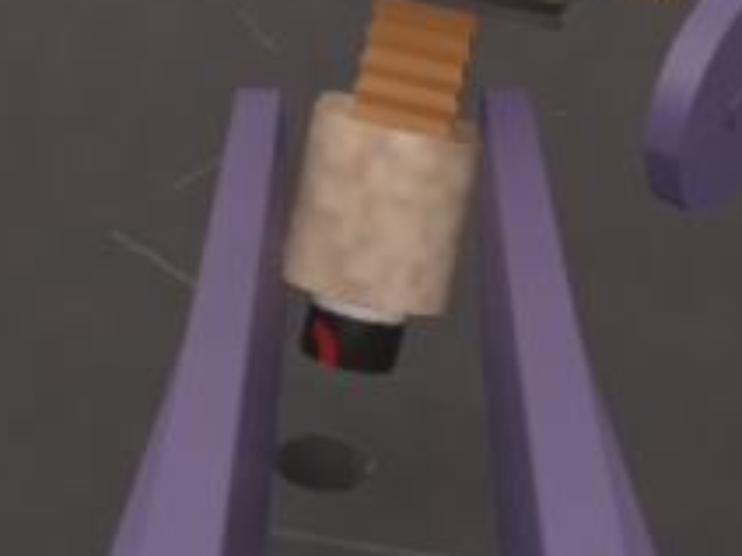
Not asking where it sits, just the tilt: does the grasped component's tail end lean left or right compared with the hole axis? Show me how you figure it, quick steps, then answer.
Tip at [346, 359]
30 mm back along its center line: [421, 36]
If it were straight, that would be at [385, 56]
The difference has a component of 35.1 px right
At about 11.56 px/mm, that's 35.1 / 11.56 = 3.0 mm
Its tail end leans asin(3.0 / 30) = 6° that way, so its tip points left
So: right

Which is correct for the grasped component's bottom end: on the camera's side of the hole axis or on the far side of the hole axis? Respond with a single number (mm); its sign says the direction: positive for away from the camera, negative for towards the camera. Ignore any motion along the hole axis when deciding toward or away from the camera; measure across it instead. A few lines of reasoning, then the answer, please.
Tip at [346, 359], hole at [322, 461]
Gap along the axis ≈ 12.2 mm
Pushed straight in, it lands at [332, 470]
Its miss has a component of 7.6 px towards the camera
Scale that way ≈ 6.21 px/mm
Offset = 7.6 / 6.21 = 1.2 mm
So: -1.2

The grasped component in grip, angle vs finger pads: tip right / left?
left

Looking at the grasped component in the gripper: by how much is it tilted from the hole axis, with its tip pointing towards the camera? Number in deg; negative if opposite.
+19

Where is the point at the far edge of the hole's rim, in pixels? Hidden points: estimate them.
[326, 434]

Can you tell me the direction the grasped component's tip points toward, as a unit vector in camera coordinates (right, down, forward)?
[-0.22, 0.97, 0.11]

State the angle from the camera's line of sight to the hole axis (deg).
55

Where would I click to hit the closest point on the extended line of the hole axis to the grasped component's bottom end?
[336, 350]
